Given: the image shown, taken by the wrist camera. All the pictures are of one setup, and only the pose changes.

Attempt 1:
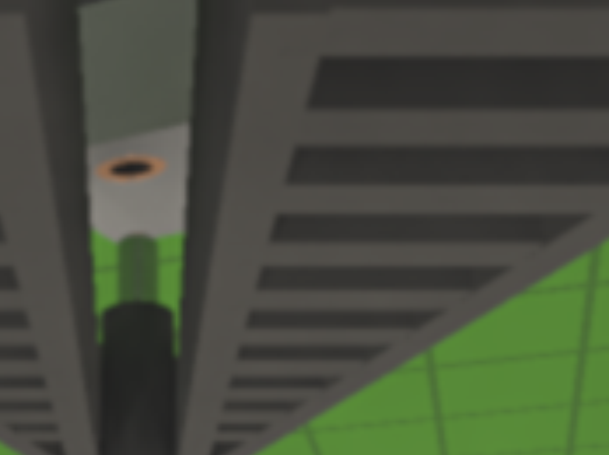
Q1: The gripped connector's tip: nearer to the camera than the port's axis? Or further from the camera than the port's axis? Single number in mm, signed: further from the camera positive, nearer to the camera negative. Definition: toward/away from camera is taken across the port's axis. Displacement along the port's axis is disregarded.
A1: -2
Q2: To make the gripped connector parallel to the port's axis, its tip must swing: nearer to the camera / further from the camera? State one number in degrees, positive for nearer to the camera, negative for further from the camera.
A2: 11
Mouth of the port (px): (131, 168)
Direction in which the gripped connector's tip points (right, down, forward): [0.00, -0.95, 0.32]
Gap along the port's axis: 10 mm

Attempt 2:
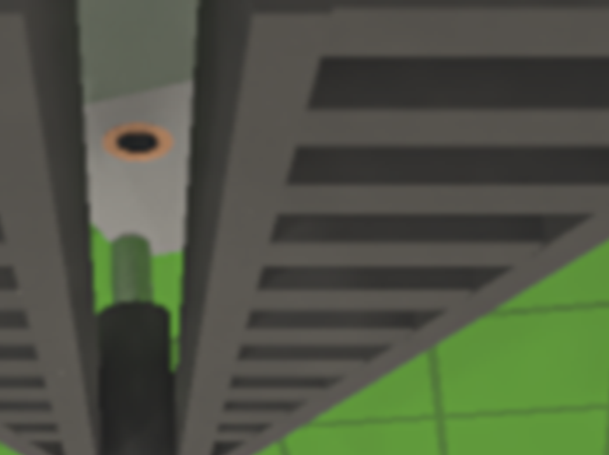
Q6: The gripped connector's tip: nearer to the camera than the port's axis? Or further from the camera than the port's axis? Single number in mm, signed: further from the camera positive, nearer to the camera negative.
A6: 1
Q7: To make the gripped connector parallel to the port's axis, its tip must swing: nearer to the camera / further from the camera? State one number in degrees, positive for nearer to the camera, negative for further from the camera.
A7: 0
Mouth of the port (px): (137, 142)
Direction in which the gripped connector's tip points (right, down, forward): [-0.04, -0.95, 0.32]
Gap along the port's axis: 14 mm

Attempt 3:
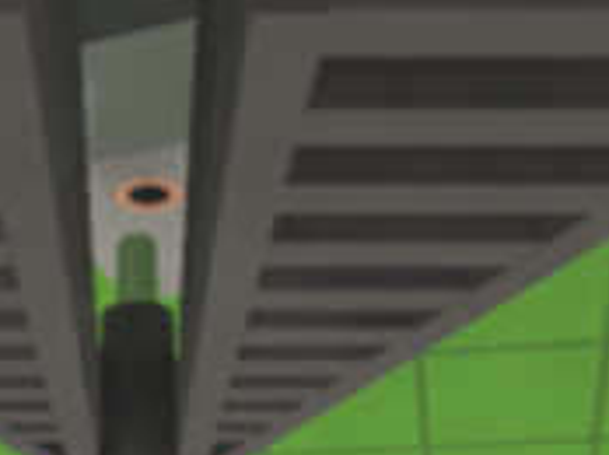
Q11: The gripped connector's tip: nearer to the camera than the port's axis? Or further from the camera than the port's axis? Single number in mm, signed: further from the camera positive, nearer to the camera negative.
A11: -6
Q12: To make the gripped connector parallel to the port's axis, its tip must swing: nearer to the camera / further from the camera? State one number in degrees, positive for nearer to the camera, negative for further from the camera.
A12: 0
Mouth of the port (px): (148, 194)
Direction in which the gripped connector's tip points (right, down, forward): [0.00, -0.95, 0.32]
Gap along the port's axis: 10 mm

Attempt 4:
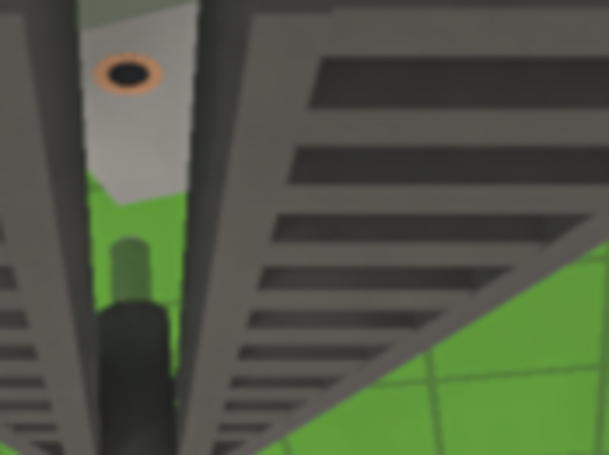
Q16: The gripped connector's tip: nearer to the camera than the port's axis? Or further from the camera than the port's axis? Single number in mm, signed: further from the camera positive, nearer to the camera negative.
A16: 4
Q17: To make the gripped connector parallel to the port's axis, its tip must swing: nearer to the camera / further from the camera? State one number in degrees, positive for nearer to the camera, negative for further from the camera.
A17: 3
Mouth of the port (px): (128, 74)
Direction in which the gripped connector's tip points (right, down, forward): [-0.04, -0.92, 0.38]
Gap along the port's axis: 24 mm

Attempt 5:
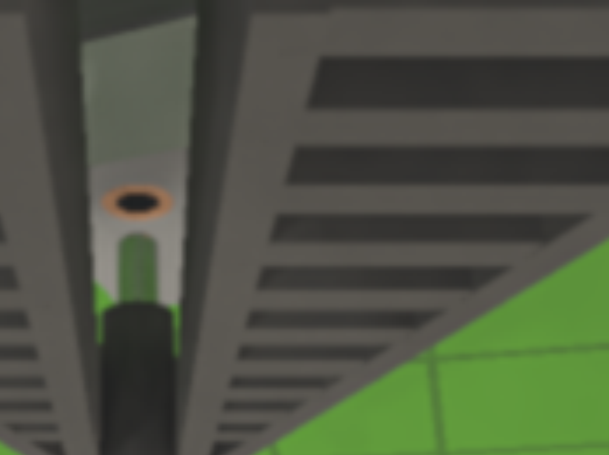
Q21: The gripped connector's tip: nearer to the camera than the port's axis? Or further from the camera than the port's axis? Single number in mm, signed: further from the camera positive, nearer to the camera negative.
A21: 0
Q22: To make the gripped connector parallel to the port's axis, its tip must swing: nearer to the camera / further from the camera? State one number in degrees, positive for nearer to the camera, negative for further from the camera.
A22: 0
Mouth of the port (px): (137, 202)
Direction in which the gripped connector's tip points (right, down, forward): [0.00, -0.95, 0.32]
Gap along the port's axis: 5 mm

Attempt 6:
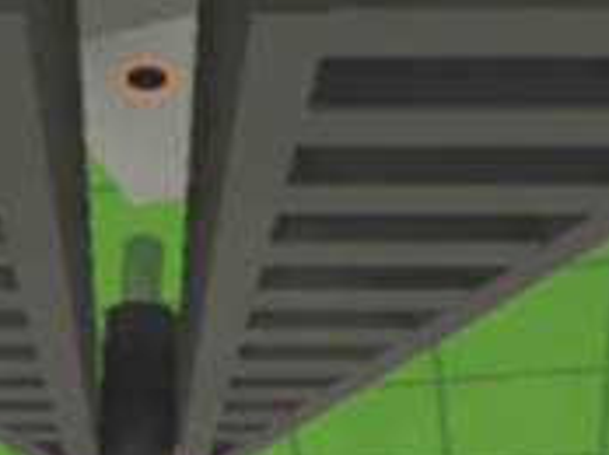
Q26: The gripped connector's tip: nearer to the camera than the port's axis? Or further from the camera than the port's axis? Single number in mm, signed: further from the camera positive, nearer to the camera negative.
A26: -2
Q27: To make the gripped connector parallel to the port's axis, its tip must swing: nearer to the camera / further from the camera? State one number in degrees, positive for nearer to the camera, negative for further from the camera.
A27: -1
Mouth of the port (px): (146, 78)
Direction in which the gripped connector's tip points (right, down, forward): [0.03, -0.95, 0.31]
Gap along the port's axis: 26 mm

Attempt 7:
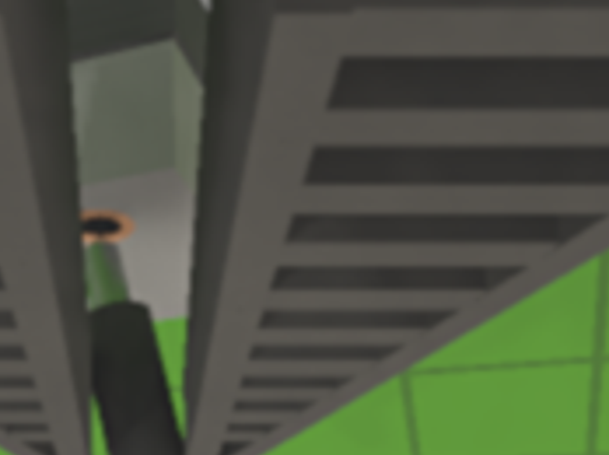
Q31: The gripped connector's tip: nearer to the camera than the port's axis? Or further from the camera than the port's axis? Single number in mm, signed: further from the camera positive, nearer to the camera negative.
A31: -2
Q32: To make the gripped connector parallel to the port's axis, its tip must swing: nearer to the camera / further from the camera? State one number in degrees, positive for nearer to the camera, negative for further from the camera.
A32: 5
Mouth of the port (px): (100, 226)
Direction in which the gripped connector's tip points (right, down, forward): [-0.21, -0.90, 0.38]
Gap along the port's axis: 4 mm

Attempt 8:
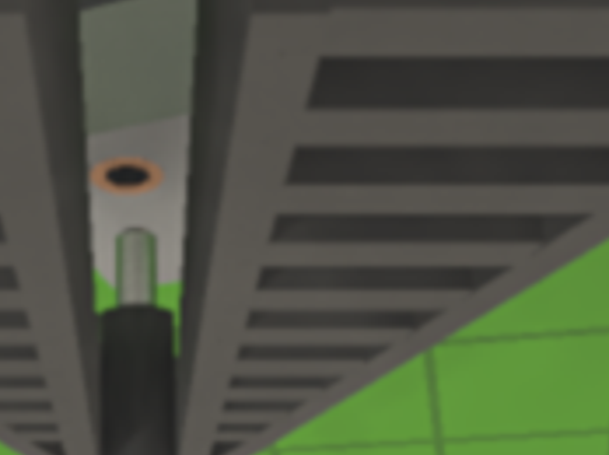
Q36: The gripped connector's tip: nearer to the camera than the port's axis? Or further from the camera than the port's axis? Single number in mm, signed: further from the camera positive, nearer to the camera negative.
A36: 0
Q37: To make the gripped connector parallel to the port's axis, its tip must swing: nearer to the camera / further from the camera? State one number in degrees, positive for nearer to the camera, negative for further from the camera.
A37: -8
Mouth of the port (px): (127, 176)
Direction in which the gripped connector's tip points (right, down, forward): [-0.01, -0.98, 0.19]
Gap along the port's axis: 8 mm
